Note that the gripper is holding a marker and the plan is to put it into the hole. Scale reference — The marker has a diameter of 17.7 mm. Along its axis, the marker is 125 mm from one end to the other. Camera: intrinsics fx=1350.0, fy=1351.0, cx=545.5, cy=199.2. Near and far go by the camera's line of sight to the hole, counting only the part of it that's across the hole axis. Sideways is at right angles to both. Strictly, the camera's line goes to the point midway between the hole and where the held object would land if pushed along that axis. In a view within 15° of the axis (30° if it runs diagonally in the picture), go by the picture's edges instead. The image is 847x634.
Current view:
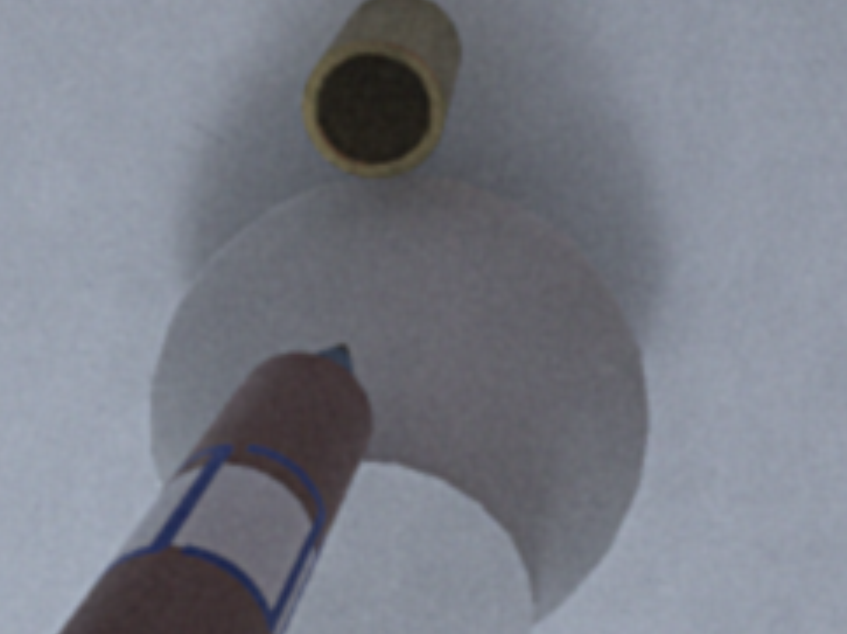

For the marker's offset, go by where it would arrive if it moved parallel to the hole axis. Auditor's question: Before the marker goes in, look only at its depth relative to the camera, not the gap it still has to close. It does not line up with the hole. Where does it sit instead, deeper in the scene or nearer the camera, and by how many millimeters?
Deeper in the scene, 24.1 mm

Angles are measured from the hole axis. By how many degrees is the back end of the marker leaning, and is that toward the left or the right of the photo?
5°, toward the left.

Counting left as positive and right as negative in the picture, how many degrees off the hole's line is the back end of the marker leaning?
5°

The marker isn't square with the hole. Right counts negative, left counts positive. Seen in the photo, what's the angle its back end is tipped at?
5°

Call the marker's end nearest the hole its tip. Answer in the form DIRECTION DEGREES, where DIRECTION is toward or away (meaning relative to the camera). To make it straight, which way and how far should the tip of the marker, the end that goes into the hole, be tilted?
toward 3

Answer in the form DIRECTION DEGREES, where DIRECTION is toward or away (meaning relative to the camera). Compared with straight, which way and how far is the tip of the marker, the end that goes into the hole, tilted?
away 3

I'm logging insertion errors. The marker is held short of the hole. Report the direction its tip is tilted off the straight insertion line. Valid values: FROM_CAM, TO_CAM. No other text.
FROM_CAM
